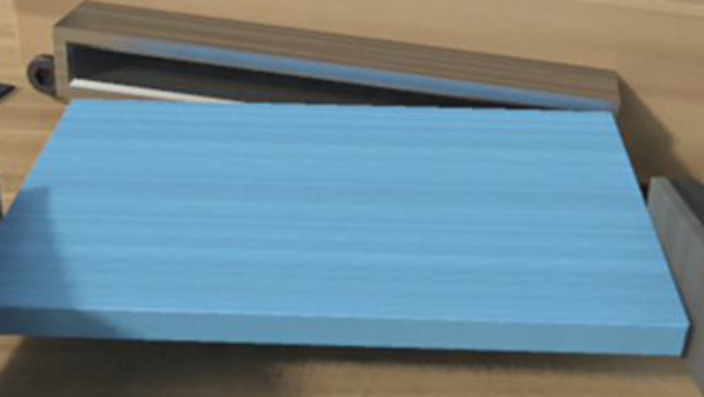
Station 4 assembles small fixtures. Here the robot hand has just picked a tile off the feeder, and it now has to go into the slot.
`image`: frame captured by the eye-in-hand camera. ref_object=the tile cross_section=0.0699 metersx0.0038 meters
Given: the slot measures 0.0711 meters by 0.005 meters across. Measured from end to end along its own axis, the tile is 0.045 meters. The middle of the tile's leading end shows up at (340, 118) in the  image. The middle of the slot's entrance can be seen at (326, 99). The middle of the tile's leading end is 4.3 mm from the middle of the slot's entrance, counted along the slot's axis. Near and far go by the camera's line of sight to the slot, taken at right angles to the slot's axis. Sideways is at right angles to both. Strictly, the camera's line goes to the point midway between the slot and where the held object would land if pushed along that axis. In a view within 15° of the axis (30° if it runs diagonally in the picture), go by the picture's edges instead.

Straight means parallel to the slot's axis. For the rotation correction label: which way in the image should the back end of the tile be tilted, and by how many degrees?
Left, 7°
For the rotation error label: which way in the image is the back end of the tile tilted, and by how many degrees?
Right, 7°
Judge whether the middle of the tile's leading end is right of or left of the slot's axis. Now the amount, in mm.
Right, 2.6 mm
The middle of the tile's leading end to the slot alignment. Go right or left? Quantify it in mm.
Left, 2.6 mm
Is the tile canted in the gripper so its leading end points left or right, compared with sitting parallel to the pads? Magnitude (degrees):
Right, 3°
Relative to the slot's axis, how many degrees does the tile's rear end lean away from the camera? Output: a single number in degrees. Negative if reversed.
+1
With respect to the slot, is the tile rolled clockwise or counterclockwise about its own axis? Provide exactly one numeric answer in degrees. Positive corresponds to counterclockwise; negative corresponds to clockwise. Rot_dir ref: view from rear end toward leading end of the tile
+4
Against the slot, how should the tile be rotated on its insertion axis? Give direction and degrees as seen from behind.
Clockwise 4°
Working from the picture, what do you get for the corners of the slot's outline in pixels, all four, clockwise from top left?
(70, 46), (596, 118), (589, 152), (73, 81)
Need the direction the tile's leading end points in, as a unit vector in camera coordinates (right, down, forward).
[0.04, -0.56, 0.83]
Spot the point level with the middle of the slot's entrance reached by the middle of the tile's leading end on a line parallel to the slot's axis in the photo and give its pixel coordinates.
(345, 105)
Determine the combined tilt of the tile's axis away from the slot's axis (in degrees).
7°
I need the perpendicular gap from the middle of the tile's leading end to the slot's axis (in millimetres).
2.6 mm
